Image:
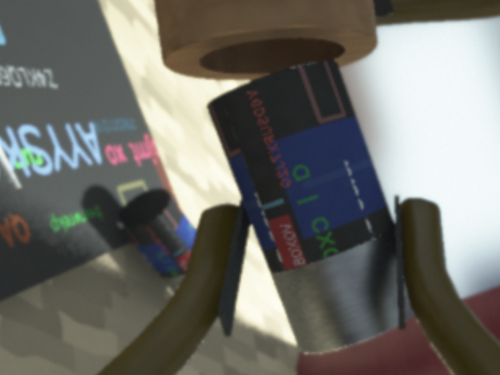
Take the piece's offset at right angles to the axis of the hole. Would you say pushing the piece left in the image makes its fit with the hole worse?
Yes
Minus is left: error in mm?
-0.9 mm
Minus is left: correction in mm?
0.9 mm
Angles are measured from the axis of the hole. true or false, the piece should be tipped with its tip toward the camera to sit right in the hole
false
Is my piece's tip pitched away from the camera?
No.
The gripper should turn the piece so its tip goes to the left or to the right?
So the tip goes to the right.
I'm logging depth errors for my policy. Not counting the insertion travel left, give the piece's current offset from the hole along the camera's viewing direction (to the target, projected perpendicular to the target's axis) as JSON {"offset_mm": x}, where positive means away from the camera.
{"offset_mm": -4.2}
